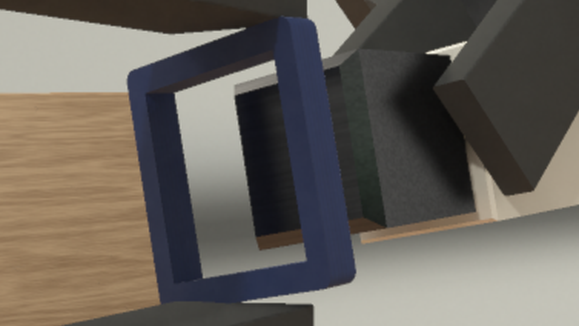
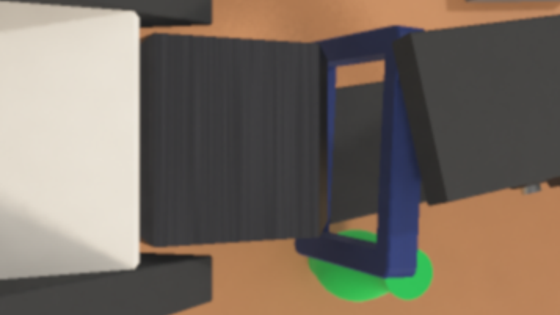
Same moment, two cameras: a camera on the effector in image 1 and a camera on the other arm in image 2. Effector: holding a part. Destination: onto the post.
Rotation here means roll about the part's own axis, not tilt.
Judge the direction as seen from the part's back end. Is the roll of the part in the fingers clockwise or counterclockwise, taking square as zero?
Counterclockwise

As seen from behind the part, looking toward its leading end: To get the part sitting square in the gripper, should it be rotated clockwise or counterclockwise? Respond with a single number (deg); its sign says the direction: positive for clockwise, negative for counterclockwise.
8

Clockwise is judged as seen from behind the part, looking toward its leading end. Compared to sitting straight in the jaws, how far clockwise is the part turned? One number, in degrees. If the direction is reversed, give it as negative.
-8
